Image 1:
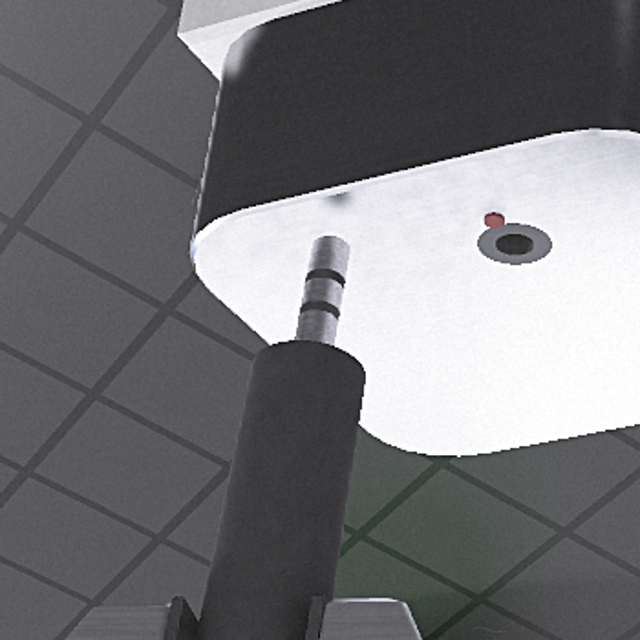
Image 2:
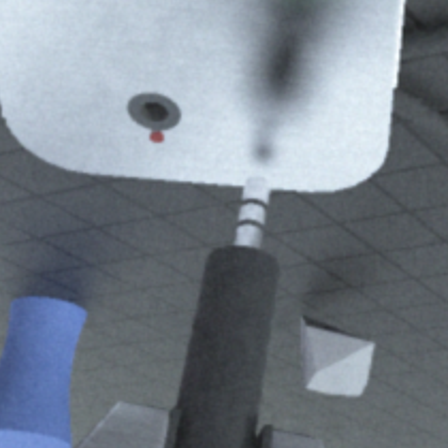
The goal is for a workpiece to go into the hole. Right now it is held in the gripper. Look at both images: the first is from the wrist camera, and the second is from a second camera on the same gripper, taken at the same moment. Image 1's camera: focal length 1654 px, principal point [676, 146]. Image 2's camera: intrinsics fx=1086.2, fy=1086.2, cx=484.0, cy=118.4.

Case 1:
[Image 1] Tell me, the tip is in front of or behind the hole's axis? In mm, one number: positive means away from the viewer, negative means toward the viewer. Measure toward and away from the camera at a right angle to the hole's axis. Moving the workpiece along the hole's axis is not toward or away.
-1.7
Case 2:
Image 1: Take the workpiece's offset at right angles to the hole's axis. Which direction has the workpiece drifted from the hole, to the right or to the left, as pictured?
It has drifted to the left.
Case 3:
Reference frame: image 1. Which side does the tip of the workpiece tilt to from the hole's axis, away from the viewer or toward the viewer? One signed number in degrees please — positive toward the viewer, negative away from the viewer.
-3.9
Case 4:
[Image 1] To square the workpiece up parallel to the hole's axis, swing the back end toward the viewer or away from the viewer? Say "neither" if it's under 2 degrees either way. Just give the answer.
Away
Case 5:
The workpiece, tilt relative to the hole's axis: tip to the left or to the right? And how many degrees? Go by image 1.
Right, 2.5 degrees
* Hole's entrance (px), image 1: [514, 244]
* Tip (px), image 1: [332, 243]
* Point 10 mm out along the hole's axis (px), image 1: [511, 335]
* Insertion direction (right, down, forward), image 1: [-0.03, -0.80, 0.60]
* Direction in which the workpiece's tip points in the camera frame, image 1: [0.00, -0.75, 0.66]
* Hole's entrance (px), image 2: [154, 111]
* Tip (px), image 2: [258, 181]
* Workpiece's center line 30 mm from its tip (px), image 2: [223, 377]
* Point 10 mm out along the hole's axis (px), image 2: [137, 166]
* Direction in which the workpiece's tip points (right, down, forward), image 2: [0.00, -0.75, 0.66]
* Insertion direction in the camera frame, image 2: [0.00, -0.70, 0.71]
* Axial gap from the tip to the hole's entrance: 2.3 mm
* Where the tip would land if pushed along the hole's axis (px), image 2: [260, 169]
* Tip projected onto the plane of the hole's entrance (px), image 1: [334, 222]
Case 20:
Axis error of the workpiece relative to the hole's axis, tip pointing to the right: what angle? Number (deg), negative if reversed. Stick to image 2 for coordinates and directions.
-1.3
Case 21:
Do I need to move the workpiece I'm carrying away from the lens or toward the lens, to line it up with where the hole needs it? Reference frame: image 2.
I need to move it toward the lens.
